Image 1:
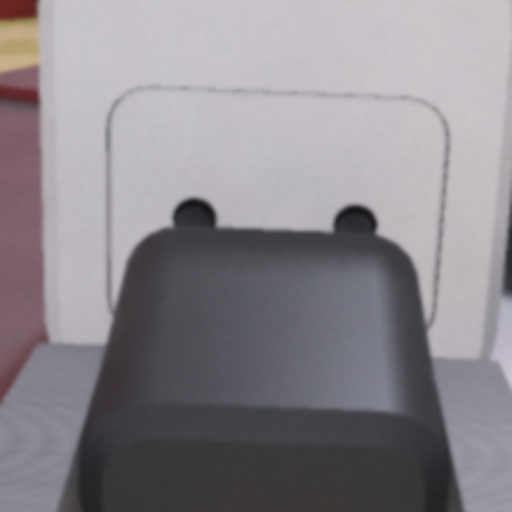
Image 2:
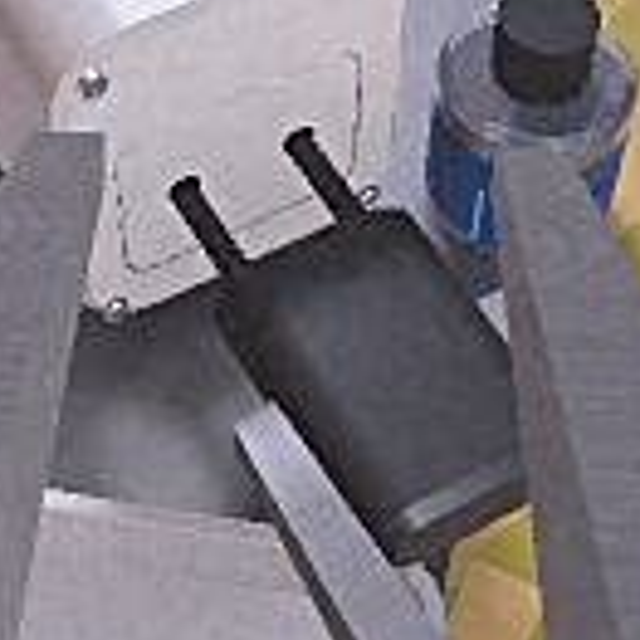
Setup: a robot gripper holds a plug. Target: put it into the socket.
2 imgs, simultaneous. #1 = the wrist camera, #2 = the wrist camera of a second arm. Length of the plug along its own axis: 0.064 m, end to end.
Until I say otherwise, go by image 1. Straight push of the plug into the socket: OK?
Yes. It's lined up and straight, so slide it straight in.
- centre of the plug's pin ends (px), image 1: (274, 225)
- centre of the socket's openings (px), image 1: (275, 222)
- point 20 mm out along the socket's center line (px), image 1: (272, 288)
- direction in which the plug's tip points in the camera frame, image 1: [-0.01, -0.42, 0.91]
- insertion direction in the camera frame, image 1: [-0.01, -0.42, 0.91]
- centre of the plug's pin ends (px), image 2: (241, 167)
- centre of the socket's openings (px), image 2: (242, 164)
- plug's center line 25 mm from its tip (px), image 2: (328, 291)
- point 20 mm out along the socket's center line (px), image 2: (310, 263)
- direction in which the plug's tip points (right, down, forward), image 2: [-0.51, -0.68, 0.52]
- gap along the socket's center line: 0.2 mm
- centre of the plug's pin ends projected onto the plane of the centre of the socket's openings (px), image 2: (241, 166)
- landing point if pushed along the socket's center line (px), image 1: (274, 225)
